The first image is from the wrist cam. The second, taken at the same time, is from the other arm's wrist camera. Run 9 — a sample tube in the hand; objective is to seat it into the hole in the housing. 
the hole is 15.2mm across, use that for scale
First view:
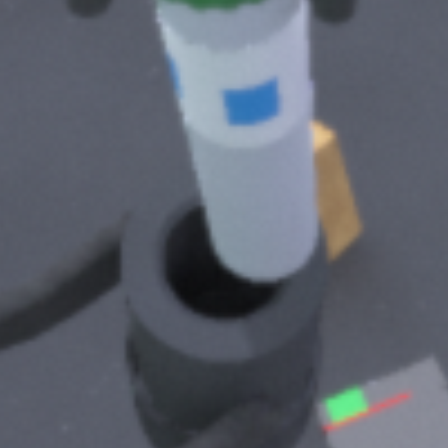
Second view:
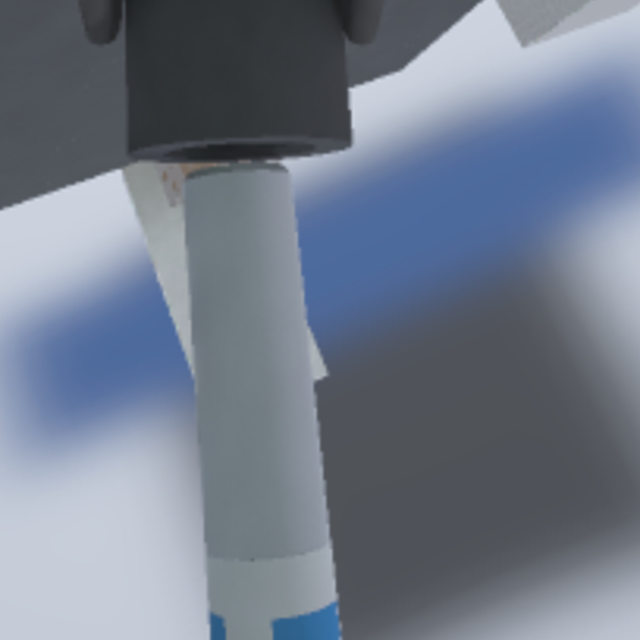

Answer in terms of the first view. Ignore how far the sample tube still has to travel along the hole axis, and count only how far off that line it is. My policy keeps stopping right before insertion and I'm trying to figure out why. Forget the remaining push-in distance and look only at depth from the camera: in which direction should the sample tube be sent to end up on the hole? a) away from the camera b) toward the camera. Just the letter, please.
b
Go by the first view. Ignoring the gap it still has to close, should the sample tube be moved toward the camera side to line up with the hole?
Yes
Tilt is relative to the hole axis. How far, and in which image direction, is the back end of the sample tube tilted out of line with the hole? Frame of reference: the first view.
4.7° to the left
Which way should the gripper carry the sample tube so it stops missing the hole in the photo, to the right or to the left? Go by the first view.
It should carry it to the left.
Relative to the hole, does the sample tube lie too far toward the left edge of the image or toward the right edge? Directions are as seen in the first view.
It lies too far toward the right edge.
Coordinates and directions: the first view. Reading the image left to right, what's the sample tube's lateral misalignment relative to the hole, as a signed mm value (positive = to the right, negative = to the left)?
+4.8 mm
